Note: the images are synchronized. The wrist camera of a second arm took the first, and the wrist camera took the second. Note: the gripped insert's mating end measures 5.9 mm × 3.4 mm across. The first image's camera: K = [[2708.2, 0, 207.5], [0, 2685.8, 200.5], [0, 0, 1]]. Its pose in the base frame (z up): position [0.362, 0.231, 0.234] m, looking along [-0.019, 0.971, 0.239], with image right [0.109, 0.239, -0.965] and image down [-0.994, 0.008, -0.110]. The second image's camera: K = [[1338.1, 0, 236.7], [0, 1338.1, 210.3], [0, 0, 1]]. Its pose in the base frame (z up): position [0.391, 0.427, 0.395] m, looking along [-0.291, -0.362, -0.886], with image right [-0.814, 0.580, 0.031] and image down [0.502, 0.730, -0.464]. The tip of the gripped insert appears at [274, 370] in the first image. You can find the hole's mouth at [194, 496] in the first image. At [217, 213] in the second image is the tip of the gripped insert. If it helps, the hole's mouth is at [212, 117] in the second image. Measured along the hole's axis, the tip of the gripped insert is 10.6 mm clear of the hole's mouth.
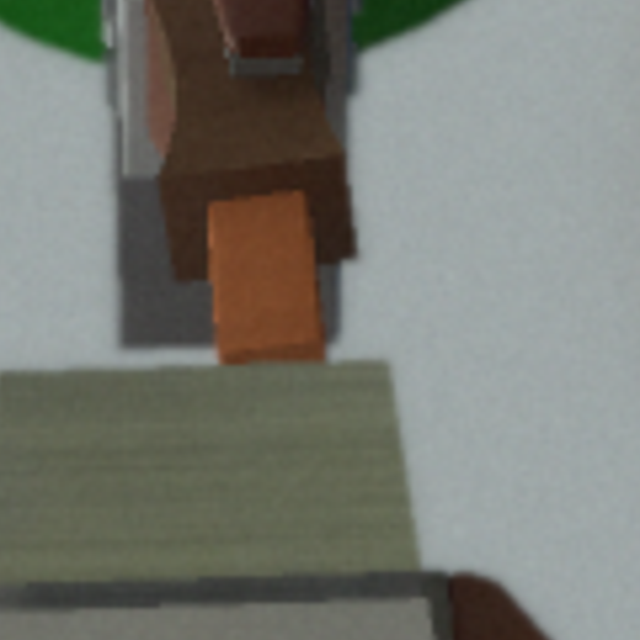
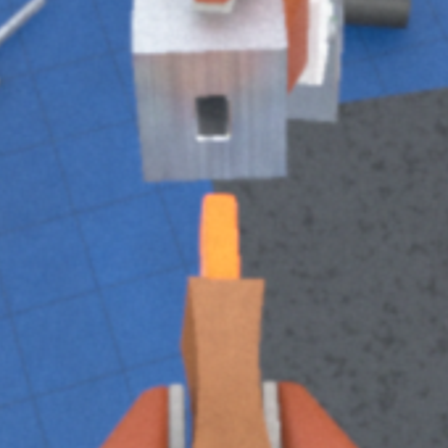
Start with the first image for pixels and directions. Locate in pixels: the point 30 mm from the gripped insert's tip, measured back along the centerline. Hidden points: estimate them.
[246, 82]

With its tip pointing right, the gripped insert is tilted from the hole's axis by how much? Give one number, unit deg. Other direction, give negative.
0

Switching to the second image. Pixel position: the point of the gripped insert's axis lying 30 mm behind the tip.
[225, 440]

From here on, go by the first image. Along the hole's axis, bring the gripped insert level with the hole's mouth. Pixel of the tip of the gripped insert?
[286, 496]

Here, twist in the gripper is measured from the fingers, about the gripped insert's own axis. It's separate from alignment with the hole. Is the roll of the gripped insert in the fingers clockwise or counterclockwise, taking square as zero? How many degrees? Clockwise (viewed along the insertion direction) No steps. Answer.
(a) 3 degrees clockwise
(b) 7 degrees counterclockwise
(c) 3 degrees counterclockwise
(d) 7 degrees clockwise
d

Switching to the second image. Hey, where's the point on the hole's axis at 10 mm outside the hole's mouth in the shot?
[214, 179]

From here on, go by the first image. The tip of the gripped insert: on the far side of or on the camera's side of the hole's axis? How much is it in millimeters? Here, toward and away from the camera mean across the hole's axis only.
far side, 0.5 mm

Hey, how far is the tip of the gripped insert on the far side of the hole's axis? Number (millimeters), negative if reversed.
0.5

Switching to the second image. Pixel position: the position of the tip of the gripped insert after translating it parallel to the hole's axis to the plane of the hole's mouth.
[215, 148]

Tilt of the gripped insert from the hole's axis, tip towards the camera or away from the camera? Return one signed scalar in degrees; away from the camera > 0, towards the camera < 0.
0
